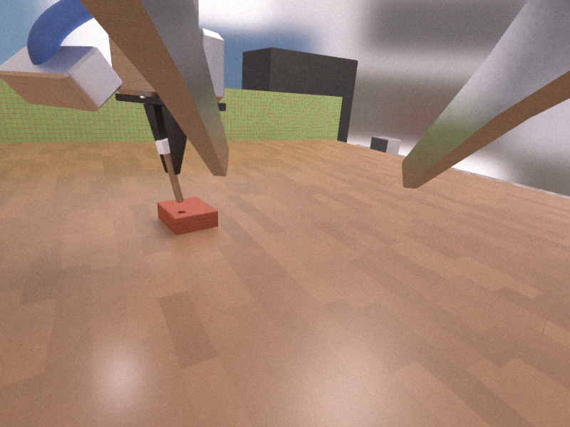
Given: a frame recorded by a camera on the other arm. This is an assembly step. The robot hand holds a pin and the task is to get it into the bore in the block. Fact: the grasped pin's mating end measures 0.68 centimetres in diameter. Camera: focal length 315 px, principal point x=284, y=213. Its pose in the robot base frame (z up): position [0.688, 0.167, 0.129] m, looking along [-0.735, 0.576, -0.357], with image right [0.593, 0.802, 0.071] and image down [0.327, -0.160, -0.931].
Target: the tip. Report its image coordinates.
x=180, y=201
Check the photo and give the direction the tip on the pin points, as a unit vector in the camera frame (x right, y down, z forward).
[0.11, 0.90, 0.41]
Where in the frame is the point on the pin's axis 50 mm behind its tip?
x=165, y=148
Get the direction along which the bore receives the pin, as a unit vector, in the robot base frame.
[0.00, 0.00, -1.00]
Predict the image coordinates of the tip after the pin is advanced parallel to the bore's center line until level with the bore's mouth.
x=180, y=212
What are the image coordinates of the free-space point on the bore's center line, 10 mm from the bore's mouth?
x=181, y=202
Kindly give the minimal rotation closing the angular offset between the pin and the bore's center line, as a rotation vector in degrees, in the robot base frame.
[-11, 3, 0]
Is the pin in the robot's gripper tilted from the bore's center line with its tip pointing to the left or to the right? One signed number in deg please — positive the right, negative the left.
+11
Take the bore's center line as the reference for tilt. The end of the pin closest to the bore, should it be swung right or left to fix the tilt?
It should be swung left.
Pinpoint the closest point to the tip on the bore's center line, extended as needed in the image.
x=181, y=201
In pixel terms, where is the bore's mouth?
x=181, y=212
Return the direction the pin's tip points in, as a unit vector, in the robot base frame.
[0.06, 0.18, -0.98]
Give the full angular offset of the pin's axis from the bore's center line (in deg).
11 degrees
